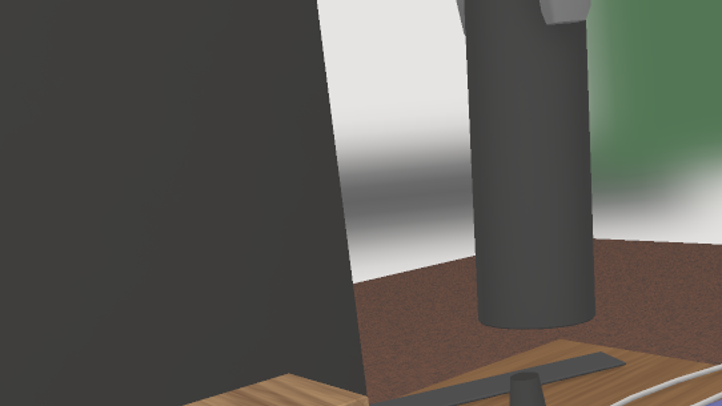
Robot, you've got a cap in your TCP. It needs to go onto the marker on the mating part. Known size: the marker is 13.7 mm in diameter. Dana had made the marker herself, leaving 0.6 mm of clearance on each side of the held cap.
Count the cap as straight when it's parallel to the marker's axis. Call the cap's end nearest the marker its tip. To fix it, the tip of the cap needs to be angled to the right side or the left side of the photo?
It needs to be angled to the right side.

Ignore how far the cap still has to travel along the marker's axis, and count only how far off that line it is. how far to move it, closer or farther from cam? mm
closer, 14.1 mm

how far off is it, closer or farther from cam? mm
farther, 14.1 mm

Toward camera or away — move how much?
14.1 mm toward the camera.

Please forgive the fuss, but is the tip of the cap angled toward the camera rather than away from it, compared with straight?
Yes

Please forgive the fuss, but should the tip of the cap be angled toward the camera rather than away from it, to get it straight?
No

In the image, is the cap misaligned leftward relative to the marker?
No
